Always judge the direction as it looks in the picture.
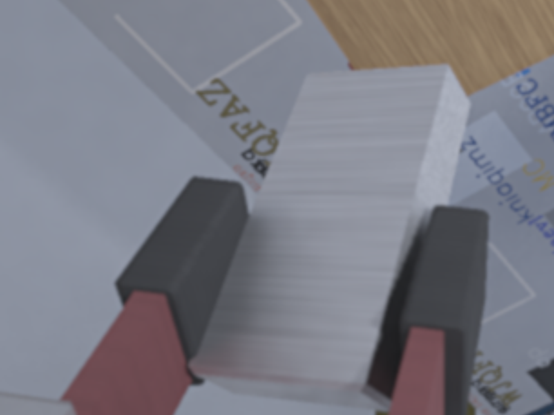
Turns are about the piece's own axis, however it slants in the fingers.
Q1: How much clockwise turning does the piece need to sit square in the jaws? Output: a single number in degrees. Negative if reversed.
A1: 18

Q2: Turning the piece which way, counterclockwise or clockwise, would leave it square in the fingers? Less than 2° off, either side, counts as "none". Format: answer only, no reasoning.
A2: clockwise
